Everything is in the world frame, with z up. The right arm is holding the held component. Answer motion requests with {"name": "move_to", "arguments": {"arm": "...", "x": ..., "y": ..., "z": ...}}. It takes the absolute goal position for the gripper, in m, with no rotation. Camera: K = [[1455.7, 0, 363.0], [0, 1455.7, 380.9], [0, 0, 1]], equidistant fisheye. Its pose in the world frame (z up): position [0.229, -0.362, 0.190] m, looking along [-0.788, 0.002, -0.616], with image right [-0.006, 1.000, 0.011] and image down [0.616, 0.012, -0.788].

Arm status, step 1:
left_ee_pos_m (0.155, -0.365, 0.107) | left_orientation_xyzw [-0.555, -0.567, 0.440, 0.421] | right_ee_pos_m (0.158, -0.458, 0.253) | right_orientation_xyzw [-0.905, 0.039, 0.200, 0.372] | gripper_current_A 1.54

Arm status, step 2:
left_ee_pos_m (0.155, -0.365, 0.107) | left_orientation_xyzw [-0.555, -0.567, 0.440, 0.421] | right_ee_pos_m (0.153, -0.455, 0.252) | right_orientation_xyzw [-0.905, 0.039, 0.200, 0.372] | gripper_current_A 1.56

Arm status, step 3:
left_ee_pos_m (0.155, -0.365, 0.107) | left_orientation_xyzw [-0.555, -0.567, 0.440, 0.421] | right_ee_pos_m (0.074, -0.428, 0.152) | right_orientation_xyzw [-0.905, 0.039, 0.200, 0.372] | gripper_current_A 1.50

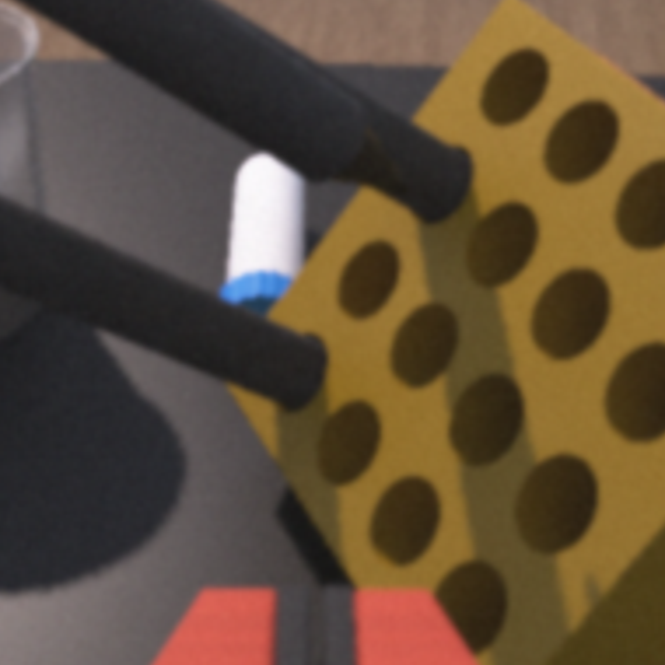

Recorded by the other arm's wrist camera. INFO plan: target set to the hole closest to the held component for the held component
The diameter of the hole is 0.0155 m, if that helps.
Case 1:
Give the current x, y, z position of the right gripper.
(0.074, -0.428, 0.152)

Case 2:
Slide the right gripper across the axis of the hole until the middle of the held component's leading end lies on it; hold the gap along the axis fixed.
{"name": "move_to", "arguments": {"arm": "right", "x": 0.070, "y": -0.430, "z": 0.152}}
